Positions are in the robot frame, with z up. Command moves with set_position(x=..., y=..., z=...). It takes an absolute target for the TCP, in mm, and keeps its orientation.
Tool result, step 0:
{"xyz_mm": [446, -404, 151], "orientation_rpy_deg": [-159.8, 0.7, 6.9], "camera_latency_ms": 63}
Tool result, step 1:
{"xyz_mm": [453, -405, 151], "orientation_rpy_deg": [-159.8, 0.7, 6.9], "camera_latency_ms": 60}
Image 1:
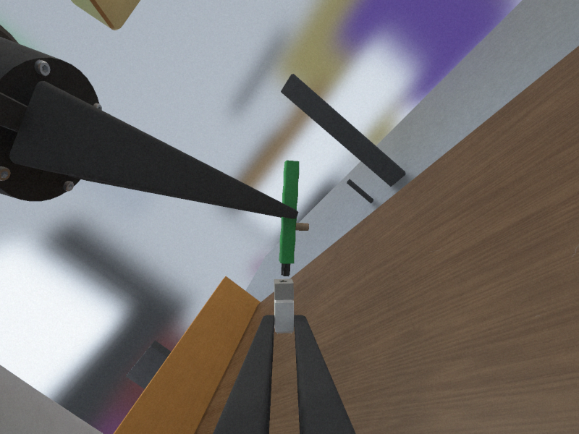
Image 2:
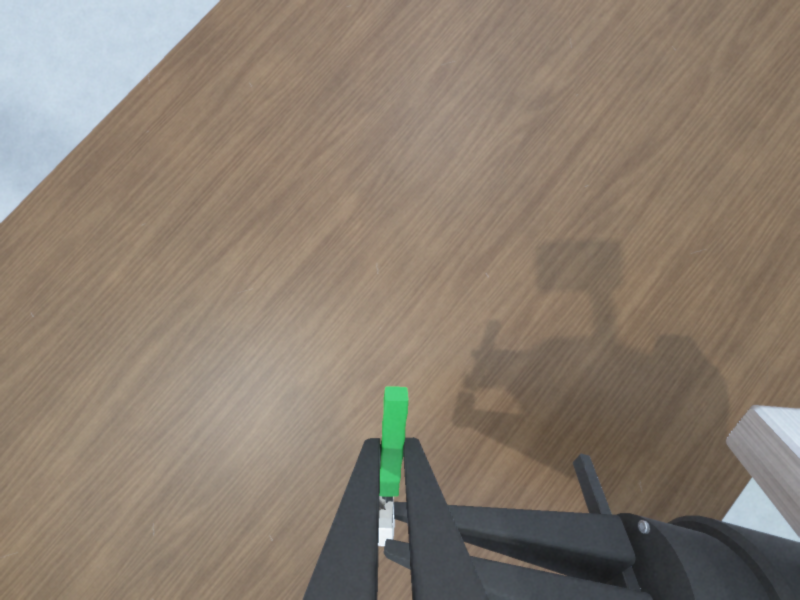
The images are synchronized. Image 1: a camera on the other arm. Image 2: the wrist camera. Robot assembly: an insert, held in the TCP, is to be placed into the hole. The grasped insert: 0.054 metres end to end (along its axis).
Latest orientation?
[-159.8, 0.7, 6.9]

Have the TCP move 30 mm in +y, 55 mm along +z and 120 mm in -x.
set_position(x=333, y=-375, z=206)
